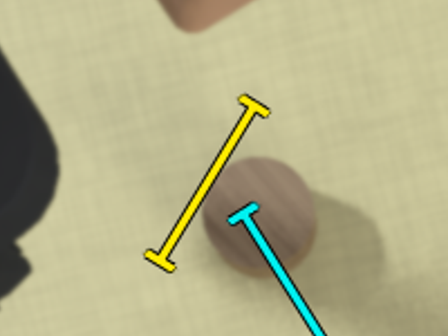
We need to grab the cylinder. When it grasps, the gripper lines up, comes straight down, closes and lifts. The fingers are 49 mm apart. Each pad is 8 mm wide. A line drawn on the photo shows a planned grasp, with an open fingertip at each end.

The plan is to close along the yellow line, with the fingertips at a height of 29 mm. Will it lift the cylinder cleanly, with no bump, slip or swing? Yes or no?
No
